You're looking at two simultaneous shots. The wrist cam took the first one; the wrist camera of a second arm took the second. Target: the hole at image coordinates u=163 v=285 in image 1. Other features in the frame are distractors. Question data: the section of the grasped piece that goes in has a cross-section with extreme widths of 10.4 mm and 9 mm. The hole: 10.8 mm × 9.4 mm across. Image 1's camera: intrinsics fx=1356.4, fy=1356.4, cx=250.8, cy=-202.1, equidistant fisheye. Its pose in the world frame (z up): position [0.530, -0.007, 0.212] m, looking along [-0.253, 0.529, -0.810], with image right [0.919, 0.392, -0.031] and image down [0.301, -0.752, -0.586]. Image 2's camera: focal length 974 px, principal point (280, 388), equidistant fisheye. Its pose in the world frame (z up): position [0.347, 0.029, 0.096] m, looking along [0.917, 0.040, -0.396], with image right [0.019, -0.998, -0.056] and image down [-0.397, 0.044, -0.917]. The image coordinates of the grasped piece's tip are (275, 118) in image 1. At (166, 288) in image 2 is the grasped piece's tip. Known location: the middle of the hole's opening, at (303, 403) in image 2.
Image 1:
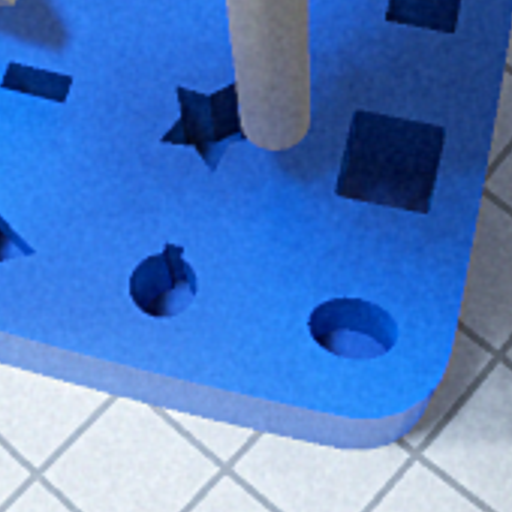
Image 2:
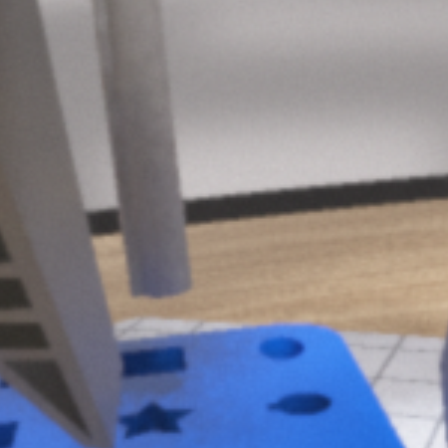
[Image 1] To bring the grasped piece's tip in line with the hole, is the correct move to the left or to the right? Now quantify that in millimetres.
left, 18.4 mm
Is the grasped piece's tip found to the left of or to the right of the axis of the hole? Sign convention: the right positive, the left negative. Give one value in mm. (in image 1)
18.4
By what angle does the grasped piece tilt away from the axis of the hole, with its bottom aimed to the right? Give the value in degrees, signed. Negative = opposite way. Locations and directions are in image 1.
0
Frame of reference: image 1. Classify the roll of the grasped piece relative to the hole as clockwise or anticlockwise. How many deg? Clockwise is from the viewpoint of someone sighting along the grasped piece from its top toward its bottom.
anticlockwise, 14°
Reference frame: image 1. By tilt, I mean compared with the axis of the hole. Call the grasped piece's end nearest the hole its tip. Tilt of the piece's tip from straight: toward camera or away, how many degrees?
Toward, 2°
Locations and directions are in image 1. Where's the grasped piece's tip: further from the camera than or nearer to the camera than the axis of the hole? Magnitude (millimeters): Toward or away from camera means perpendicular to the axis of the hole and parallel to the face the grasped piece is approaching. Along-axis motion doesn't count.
further, 14.5 mm
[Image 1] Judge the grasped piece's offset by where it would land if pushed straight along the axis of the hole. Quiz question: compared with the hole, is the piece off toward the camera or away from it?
Away from it
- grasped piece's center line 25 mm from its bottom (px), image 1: (269, 27)
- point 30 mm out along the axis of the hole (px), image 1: (140, 218)
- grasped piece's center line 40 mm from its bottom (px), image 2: (136, 50)
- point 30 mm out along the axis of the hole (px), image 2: (294, 226)
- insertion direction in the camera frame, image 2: [0.06, 0.92, 0.40]
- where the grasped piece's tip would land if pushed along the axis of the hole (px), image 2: (176, 390)
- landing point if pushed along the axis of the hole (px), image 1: (277, 168)
